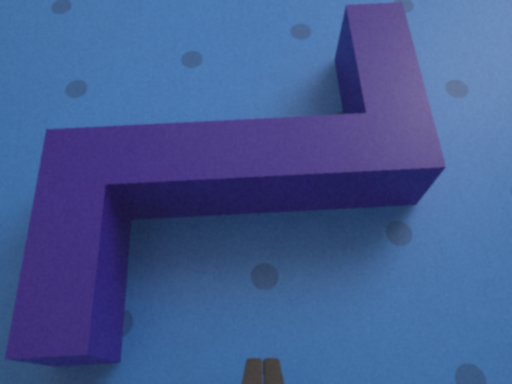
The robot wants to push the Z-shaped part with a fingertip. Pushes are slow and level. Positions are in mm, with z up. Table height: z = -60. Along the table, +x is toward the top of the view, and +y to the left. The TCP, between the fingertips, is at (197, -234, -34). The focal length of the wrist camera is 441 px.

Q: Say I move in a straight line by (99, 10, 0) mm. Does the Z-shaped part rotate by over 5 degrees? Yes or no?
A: No

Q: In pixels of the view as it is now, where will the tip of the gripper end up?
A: (233, 86)

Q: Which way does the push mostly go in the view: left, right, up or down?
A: up

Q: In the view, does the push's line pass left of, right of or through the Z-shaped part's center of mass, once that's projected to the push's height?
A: Through it

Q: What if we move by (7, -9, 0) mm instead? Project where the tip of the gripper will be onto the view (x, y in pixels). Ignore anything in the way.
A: (295, 354)
